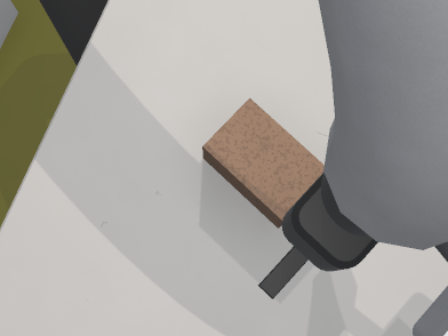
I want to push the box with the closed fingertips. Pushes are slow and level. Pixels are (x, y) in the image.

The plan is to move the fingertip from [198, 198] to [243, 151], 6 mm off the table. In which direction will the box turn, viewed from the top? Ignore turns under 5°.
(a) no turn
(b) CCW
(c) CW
c
